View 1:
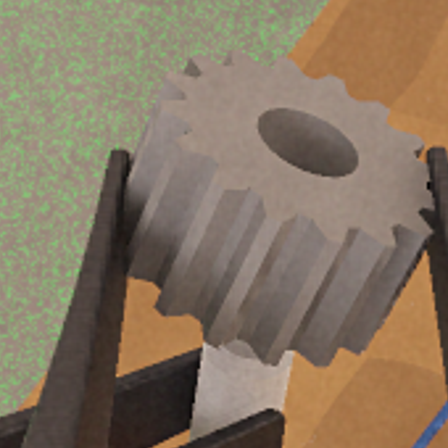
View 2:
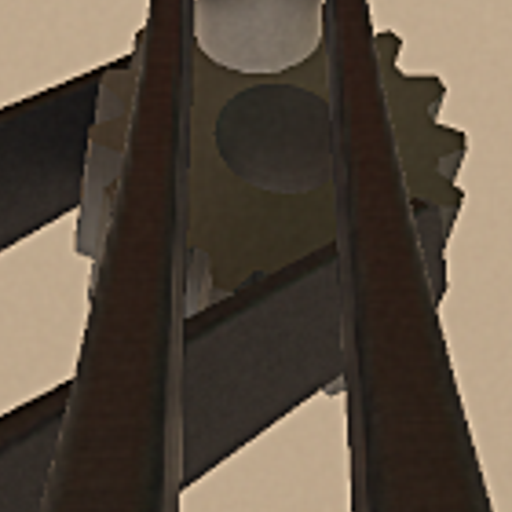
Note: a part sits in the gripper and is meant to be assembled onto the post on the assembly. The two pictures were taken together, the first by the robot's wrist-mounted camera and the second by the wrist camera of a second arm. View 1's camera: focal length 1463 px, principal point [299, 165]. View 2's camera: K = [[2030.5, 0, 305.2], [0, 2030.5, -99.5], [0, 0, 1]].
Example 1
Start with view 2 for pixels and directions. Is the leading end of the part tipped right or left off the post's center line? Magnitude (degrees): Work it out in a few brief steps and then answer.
Leading end at [281, 137]
10 mm back along its center line: [267, 194]
If it were straight, that would be at [281, 208]
The difference has a component of 14.6 px left
At about 9.76 px/mm, that's 14.6 / 9.76 = 1.5 mm
Its tail end leans asin(1.5 / 10) = 9° that way, so its leading end points right
Final answer: 9° right
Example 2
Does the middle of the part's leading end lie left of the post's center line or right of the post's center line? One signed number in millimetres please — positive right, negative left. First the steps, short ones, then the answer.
Leading end at [281, 137], post at [258, 45]
Gap along the axis ≈ 11.5 mm
Pushed straight on, it lands at [281, 49]
Its miss has a component of 22.6 px right
Scale that way ≈ 10.42 px/mm
Offset = 22.6 / 10.42 = 2.2 mm
Final answer: 2.2
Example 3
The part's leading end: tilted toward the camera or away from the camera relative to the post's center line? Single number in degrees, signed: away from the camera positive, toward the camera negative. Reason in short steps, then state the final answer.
Leading end at [281, 137]
10 mm back along its center line: [267, 194]
If it were straight, that would be at [281, 208]
The difference has a component of 12.6 px away from the camera
At about 6.98 px/mm, that's 12.6 / 6.98 = 1.8 mm
Its tail end leans asin(1.8 / 10) = 10° that way, so its leading end points toward the camera
Final answer: -10
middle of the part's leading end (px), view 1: [249, 261]
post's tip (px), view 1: [250, 338]
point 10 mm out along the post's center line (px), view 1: [261, 278]
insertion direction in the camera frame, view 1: [-0.15, 0.83, 0.54]
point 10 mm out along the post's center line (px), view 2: [259, 122]
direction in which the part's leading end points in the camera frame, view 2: [0.16, -0.67, -0.72]
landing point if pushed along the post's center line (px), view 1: [237, 330]
